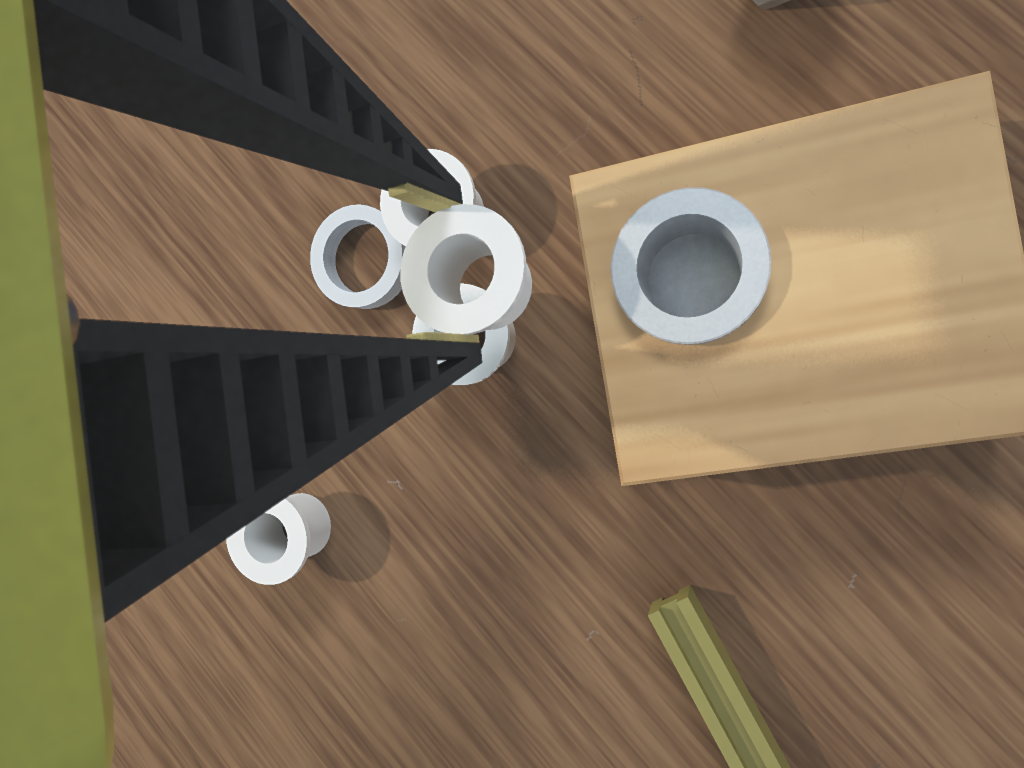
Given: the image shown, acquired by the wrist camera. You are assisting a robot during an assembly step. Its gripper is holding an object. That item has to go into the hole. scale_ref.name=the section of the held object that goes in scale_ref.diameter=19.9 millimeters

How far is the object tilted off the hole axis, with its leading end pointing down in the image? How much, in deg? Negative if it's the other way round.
5
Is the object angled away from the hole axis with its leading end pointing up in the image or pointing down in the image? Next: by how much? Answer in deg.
5° down
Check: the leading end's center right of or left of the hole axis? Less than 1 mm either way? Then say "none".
left
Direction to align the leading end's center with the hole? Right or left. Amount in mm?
44 mm right
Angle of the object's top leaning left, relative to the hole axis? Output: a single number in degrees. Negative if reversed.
0
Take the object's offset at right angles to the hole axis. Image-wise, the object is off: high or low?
Low
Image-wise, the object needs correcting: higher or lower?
Higher
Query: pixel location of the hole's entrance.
[688, 265]
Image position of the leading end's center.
[490, 286]
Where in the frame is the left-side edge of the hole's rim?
[636, 267]
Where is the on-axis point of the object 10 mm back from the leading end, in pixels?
[475, 278]
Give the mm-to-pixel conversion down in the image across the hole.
4.7
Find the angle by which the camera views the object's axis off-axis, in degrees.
21
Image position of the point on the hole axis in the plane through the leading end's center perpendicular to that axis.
[688, 265]
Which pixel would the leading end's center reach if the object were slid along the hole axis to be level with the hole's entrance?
[491, 287]
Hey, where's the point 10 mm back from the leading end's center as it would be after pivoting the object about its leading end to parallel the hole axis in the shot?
[475, 281]
